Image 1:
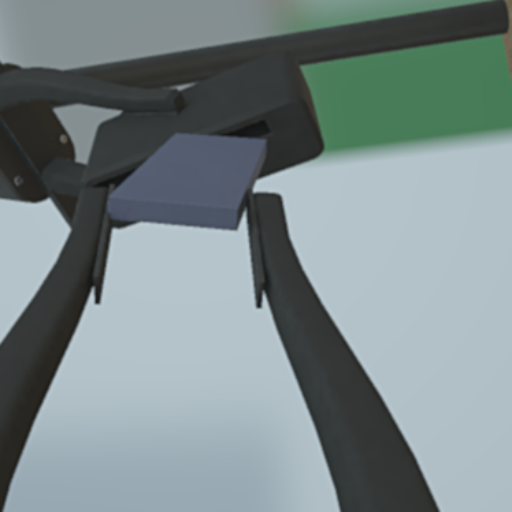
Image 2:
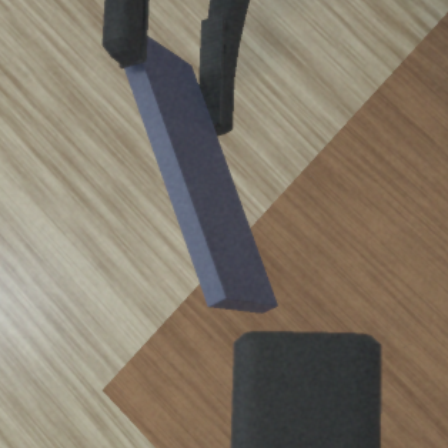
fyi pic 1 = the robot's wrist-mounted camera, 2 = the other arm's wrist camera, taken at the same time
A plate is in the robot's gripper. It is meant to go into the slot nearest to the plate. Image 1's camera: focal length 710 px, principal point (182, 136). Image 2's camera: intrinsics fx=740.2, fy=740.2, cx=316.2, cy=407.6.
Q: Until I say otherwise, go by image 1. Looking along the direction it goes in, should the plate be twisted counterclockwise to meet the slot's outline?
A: Yes.
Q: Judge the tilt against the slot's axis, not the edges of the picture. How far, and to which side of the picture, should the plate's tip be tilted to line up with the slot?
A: 8° to the left
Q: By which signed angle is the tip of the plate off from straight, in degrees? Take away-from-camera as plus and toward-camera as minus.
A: +19°
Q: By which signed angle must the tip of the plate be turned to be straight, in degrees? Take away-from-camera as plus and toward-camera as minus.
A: -19°
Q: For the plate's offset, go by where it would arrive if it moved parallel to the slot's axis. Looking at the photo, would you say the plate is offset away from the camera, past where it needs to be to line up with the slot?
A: No
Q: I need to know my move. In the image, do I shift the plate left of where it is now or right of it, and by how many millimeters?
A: Right of it, 2.8 mm
